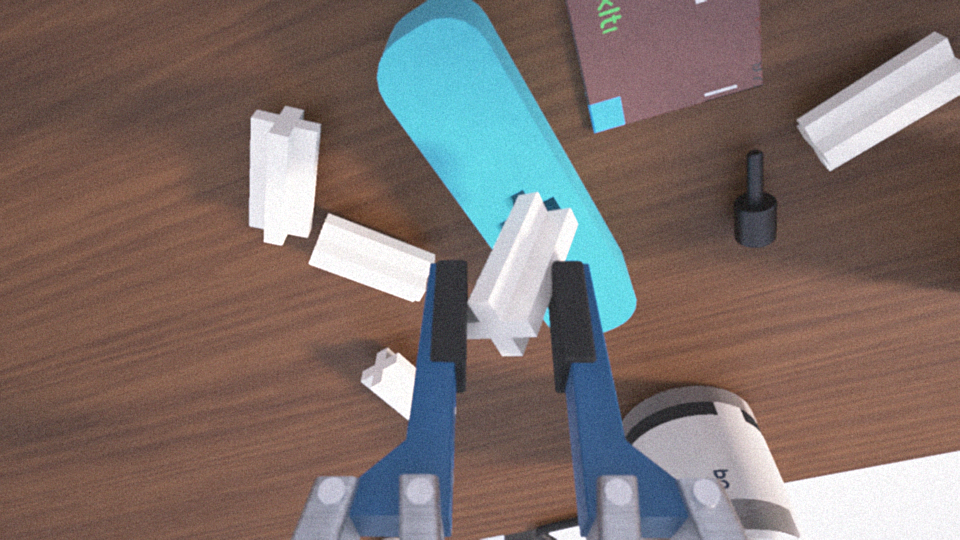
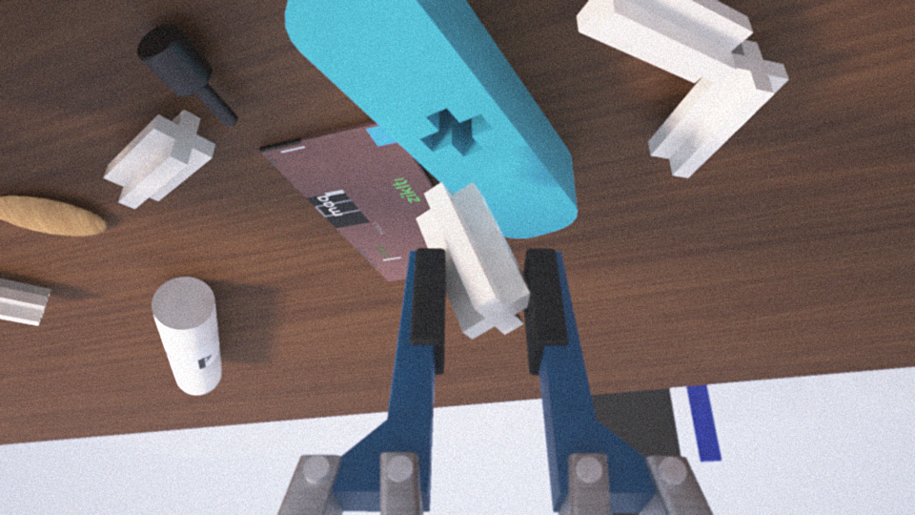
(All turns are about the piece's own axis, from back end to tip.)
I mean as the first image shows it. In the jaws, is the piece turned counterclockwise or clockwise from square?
counterclockwise
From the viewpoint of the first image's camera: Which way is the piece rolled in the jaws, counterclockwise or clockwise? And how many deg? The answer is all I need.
28° counterclockwise
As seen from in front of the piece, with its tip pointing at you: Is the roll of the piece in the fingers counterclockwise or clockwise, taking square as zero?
clockwise
